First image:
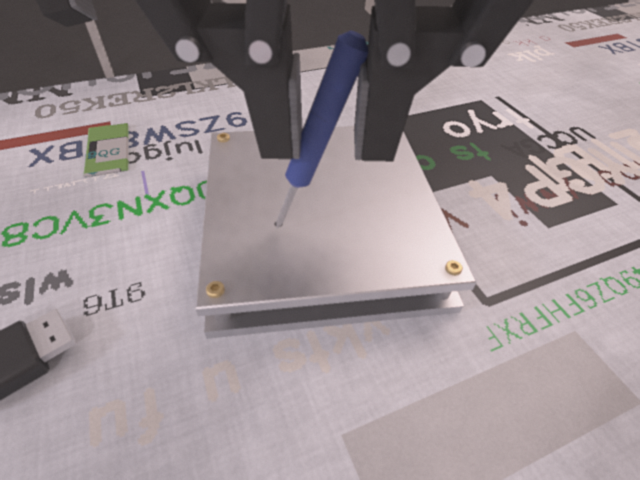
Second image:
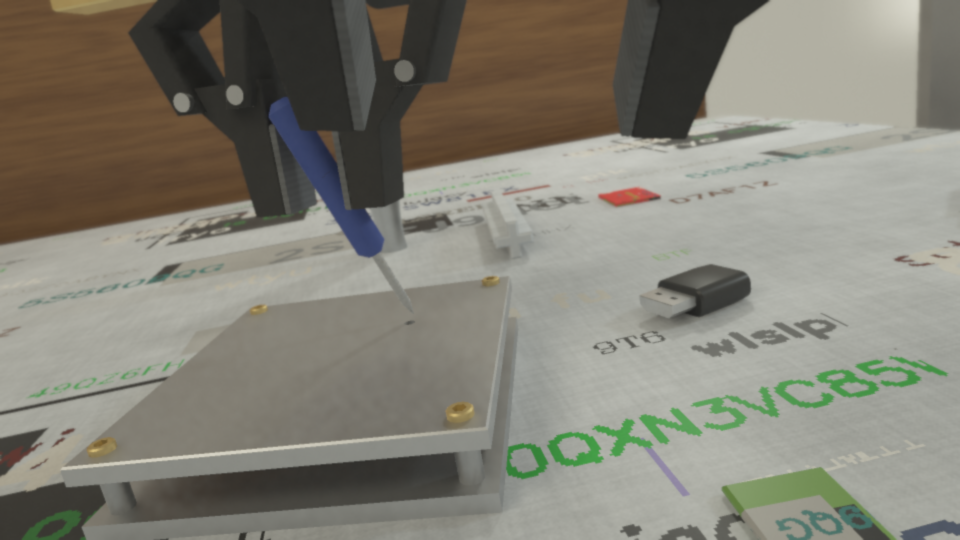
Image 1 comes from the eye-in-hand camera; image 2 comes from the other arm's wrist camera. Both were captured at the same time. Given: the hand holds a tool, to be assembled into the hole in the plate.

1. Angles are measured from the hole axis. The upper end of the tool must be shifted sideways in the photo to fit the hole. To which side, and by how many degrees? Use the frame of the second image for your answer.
Right, 20°
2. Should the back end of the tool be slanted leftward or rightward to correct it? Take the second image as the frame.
It should be slanted rightward.
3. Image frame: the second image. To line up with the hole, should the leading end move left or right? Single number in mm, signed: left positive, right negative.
+1.5
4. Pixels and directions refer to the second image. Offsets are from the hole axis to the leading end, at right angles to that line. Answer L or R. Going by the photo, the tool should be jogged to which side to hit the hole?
L
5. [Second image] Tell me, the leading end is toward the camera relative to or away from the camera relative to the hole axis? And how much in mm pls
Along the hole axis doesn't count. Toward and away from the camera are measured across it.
away, 3.0 mm
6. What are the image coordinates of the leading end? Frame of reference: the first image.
(276, 228)
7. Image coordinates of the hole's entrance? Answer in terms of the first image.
(278, 223)
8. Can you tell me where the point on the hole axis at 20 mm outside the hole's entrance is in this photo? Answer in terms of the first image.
(275, 177)
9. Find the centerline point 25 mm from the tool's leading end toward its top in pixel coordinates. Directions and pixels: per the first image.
(302, 167)
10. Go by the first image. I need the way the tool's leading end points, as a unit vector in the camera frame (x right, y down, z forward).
[-0.36, 0.69, 0.62]
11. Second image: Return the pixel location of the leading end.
(413, 313)
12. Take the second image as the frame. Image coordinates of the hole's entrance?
(409, 322)
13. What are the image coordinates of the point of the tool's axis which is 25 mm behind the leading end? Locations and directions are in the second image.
(363, 234)
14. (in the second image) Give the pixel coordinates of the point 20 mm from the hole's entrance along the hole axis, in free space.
(395, 250)
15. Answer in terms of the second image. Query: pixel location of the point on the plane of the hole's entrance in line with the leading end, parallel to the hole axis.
(414, 317)
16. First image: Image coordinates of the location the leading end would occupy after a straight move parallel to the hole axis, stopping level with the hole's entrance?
(277, 231)
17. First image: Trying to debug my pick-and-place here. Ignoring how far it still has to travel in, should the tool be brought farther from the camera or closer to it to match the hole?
Farther
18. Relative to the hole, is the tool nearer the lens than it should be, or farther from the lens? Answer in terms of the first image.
Nearer
